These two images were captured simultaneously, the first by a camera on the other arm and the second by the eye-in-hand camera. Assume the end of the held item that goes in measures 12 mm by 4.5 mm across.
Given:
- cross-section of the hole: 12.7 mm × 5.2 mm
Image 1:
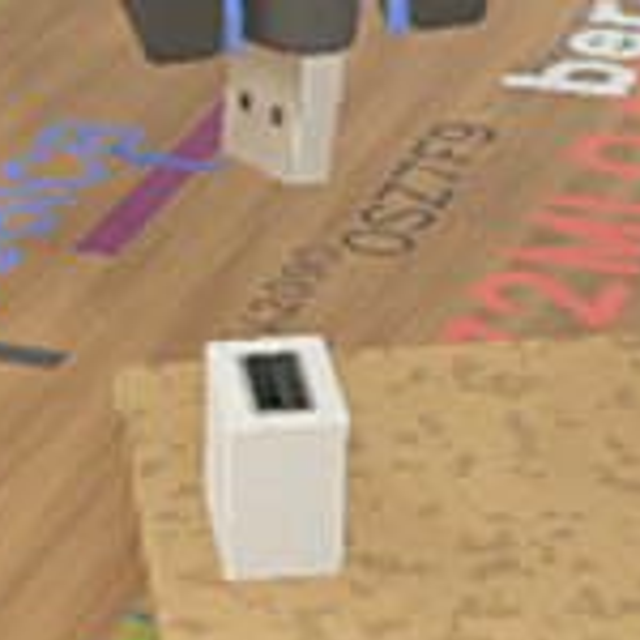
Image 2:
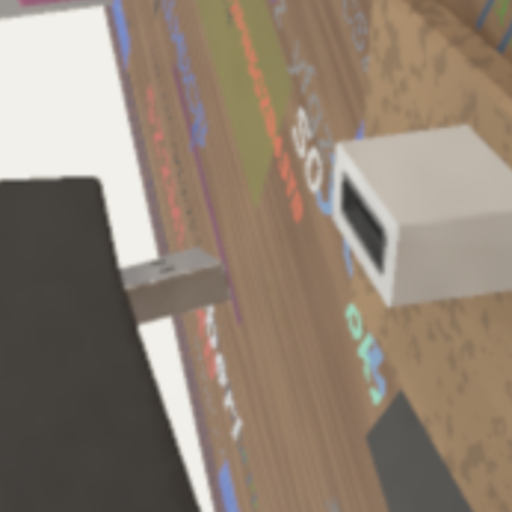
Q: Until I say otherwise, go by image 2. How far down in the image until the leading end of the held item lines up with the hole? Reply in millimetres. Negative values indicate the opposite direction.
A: -3.5
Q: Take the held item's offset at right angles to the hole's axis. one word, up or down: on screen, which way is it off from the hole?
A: down
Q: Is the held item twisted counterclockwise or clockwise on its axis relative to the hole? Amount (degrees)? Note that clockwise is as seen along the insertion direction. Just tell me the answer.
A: counterclockwise, 27°
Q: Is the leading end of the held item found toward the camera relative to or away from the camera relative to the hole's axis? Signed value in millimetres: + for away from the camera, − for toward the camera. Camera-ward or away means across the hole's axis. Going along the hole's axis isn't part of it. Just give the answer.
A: -4.6
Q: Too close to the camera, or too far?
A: Too close.
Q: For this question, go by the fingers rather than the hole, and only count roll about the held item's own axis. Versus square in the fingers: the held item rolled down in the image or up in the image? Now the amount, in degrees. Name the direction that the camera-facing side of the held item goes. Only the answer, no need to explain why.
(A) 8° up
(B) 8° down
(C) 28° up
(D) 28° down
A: C
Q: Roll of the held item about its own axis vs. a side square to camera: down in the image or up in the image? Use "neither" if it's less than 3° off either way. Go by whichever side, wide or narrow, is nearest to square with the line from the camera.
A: down
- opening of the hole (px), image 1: [275, 382]
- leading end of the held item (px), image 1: [273, 167]
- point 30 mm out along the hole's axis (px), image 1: [284, 78]
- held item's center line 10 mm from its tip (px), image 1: [285, 59]
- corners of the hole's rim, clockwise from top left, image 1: [241, 355], [292, 352], [310, 410], [257, 413]
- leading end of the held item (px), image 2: [214, 272]
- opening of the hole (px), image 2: [362, 221]
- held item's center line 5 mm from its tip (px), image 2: [173, 283]
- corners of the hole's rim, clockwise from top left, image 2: [344, 175], [384, 233], [381, 270], [342, 210]
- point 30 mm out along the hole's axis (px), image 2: [116, 254]
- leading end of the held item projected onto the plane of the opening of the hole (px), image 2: [381, 249]
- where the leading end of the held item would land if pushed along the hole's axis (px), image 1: [268, 356]
